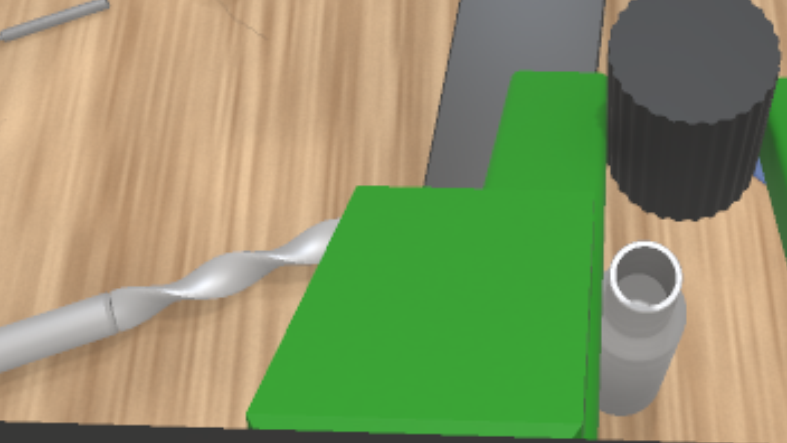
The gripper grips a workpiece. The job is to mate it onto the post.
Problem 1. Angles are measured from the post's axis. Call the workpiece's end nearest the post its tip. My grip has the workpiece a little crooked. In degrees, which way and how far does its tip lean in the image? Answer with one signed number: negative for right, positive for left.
-4°

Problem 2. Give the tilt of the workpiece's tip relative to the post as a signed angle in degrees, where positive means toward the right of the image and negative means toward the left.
+4°

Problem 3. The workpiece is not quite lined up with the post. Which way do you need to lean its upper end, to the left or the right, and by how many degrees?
To the right, 4°

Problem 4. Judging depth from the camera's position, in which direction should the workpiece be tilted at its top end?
Toward the camera's position

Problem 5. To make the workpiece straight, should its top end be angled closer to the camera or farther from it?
It should be angled closer to the camera.

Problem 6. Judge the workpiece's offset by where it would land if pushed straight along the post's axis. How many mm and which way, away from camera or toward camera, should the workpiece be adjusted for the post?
2 mm toward the camera.
